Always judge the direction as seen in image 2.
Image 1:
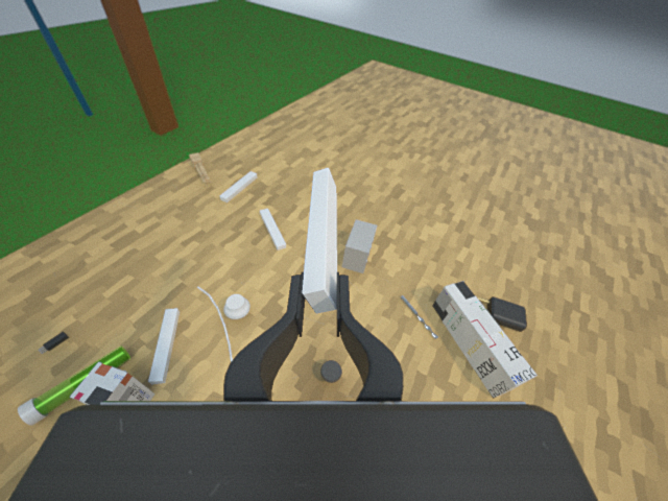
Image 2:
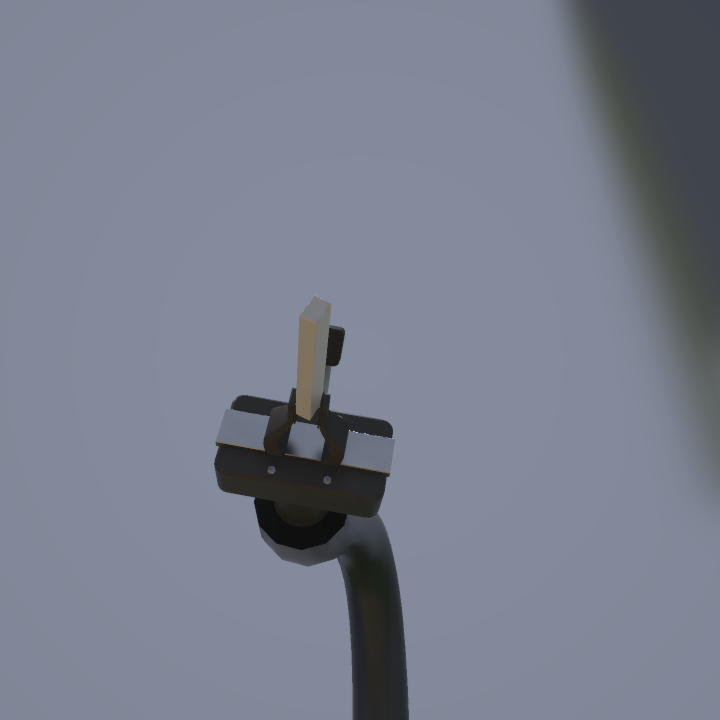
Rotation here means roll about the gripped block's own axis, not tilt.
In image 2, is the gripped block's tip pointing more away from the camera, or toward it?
Toward
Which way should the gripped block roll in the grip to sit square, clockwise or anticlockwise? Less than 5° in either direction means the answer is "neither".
Anticlockwise
